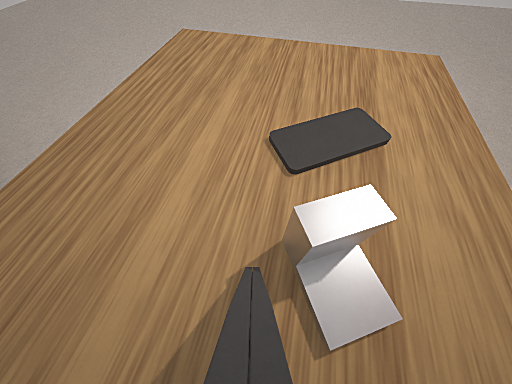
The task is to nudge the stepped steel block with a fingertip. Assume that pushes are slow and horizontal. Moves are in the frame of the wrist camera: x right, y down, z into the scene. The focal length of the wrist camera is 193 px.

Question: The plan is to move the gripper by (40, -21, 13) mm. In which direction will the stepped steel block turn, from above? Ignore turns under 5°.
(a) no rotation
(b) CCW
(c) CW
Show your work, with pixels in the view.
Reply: The push goes from (252, 278) to (301, 245).
In the view, it goes mostly right.
The center of mass is at (332, 248). Projected to the push's height, it's at (327, 252).
The push's line passes above the center of mass.
Pushing right, above the center of mass, turns it clockwise.
Answer: c

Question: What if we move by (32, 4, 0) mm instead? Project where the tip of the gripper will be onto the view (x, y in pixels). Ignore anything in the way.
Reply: (295, 283)

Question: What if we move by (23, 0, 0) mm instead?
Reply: (283, 278)

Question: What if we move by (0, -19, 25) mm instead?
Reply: (252, 243)
